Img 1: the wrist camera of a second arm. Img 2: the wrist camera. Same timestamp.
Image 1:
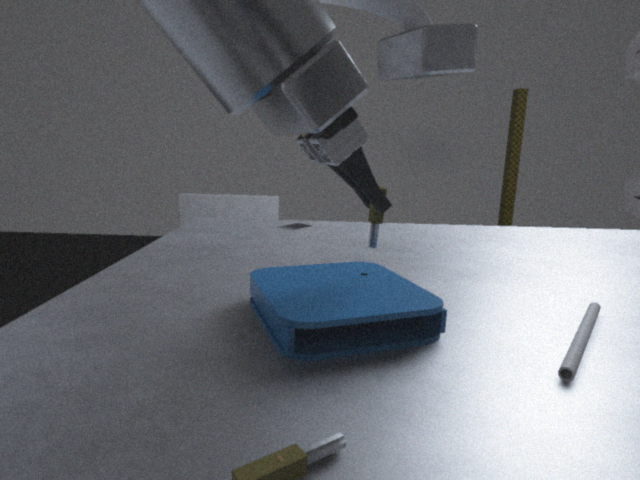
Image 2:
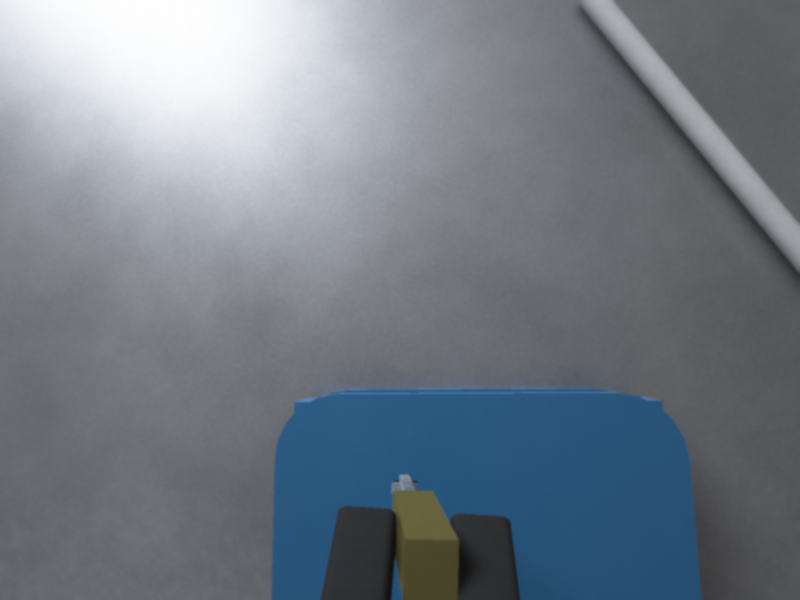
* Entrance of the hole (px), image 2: (405, 486)
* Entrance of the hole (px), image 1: (364, 274)
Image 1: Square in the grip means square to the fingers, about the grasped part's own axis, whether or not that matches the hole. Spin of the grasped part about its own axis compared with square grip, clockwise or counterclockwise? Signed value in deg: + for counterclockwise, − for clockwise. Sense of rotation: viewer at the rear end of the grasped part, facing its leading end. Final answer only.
0
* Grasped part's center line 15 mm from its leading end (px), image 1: (375, 223)
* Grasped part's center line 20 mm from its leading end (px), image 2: (415, 521)
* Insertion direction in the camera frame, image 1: [-0.03, 0.98, 0.21]
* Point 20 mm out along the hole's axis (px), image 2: (399, 514)
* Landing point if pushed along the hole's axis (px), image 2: (407, 466)
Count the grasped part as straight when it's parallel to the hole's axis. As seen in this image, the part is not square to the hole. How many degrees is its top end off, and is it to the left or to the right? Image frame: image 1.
3 degrees, to the right
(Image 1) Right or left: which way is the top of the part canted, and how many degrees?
Right, 3 degrees
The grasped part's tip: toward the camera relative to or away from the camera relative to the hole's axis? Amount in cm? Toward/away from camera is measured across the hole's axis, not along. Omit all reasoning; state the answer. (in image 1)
0.13 cm away
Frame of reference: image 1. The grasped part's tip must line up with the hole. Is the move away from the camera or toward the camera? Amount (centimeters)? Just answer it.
0.13 cm toward
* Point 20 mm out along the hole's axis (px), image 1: (365, 242)
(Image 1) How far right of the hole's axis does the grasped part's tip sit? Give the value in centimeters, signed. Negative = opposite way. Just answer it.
0.41
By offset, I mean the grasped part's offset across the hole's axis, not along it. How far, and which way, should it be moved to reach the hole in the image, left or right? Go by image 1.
4.1 mm left
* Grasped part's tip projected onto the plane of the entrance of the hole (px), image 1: (370, 274)
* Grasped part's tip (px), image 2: (403, 486)
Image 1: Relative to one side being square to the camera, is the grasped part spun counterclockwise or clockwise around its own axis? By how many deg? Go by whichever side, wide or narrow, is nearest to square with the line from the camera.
Unclear from this view: somewhere between 16 degrees counterclockwise and 76 degrees counterclockwise. I'd look again from closer, or from another side.
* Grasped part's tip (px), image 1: (372, 247)
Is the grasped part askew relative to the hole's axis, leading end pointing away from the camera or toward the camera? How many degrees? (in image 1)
7 degrees away
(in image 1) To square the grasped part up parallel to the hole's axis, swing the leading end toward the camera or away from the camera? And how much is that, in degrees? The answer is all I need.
7 degrees toward
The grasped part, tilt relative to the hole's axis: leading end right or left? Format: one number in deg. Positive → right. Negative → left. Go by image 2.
-8
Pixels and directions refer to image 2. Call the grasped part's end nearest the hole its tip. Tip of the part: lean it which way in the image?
Right
